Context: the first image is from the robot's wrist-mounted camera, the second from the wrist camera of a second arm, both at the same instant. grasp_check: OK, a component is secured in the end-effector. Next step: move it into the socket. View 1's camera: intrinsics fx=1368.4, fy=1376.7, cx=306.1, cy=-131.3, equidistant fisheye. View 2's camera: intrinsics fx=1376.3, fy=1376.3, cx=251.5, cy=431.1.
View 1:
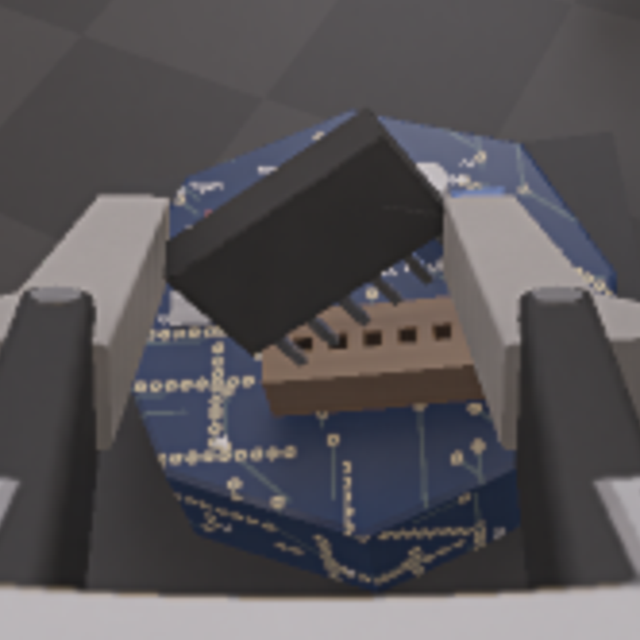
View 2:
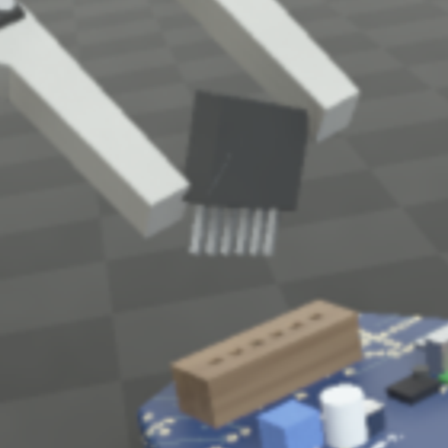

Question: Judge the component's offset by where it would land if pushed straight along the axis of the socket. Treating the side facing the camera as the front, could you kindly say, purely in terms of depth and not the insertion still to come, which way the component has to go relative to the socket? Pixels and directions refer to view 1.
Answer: Toward the back
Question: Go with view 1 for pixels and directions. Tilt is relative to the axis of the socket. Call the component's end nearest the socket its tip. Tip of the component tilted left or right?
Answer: Right
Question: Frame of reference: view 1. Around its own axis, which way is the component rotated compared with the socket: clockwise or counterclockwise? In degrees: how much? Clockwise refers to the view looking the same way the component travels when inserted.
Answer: 19° counterclockwise
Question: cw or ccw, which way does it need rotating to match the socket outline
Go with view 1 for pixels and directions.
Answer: cw
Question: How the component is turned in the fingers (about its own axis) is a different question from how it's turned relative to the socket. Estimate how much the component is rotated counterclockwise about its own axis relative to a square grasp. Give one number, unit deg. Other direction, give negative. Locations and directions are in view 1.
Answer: +19
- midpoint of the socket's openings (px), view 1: (390, 336)
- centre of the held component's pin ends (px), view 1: (381, 310)
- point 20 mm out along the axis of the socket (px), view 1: (375, 256)
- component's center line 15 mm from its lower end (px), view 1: (325, 254)
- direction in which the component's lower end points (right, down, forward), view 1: [0.50, 0.68, 0.54]
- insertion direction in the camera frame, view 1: [0.14, 0.78, 0.60]
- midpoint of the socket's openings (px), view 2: (265, 338)
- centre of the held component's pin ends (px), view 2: (233, 253)
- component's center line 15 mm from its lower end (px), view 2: (245, 176)
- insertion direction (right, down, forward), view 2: [0.14, 0.88, 0.44]
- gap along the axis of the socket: 16.5 mm
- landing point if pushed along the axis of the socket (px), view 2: (245, 331)
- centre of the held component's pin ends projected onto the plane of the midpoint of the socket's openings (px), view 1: (393, 373)
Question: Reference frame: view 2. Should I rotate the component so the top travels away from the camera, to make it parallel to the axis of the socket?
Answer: no
